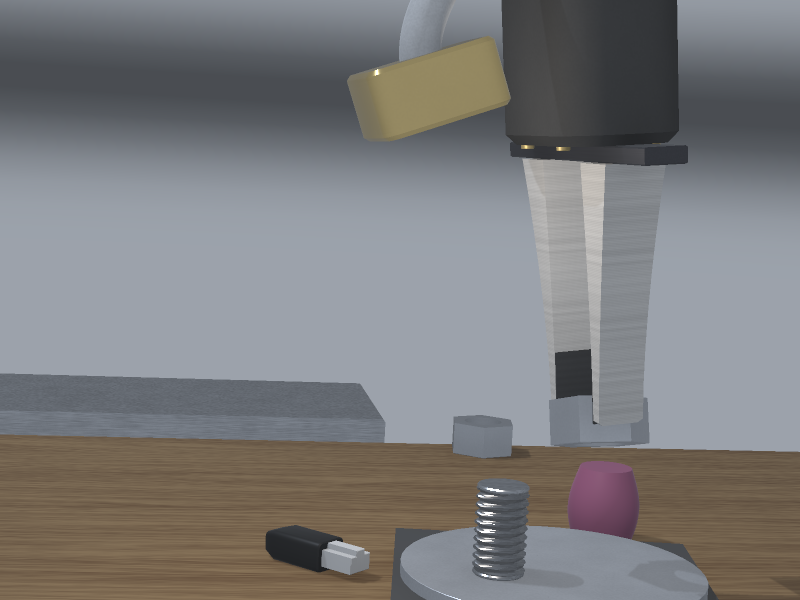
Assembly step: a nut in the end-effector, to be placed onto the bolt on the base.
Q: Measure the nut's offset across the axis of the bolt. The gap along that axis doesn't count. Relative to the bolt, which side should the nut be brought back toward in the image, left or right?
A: Left
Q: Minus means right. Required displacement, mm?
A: 34 mm
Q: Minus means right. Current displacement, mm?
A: -34 mm
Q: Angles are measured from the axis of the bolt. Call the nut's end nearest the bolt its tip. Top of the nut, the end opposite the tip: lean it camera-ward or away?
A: Camera-ward
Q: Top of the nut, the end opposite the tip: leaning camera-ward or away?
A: Away
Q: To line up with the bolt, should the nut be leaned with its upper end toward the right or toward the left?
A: Its upper end should be leaned toward the right.
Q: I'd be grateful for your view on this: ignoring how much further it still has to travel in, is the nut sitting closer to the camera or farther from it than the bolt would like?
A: farther
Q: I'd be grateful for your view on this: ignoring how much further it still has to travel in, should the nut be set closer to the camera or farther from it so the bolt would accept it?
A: closer
